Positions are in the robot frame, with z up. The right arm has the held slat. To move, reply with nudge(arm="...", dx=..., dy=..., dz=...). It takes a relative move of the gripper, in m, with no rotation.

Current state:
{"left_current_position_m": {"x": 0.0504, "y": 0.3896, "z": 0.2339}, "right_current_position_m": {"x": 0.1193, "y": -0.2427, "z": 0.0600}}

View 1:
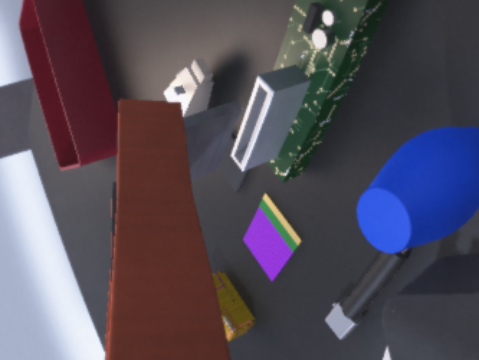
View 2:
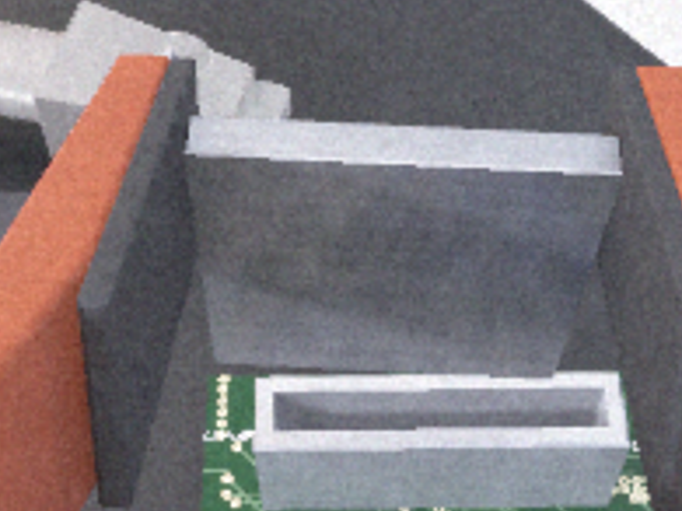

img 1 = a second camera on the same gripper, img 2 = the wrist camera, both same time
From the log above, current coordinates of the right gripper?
{"x": 0.1193, "y": -0.2427, "z": 0.0600}
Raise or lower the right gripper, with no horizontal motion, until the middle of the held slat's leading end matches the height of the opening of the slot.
nudge(arm="right", dx=0.0000, dy=0.0000, dz=-0.0061)
